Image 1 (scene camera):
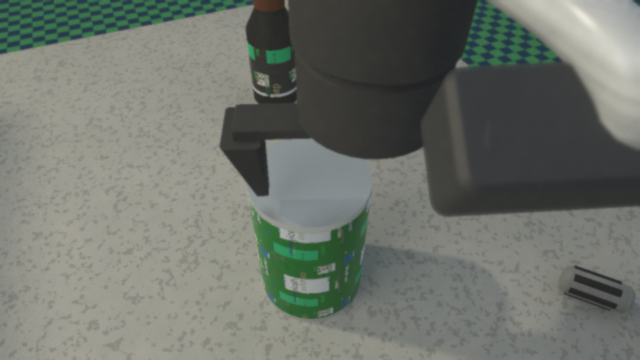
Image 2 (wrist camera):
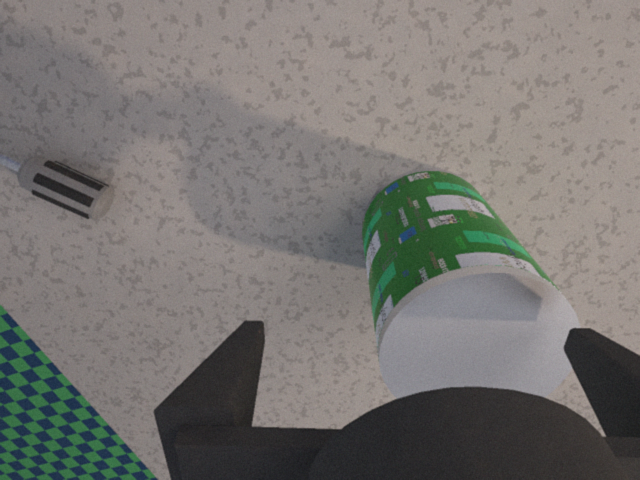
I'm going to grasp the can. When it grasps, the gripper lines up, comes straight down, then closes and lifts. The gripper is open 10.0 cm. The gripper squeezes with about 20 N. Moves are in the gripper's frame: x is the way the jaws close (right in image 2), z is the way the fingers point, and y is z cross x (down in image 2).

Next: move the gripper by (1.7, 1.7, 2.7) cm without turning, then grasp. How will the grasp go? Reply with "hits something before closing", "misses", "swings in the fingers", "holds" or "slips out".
holds

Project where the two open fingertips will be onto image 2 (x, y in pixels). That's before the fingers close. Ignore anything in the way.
(318, 322) and (565, 327)

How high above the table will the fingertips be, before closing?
9.5 cm
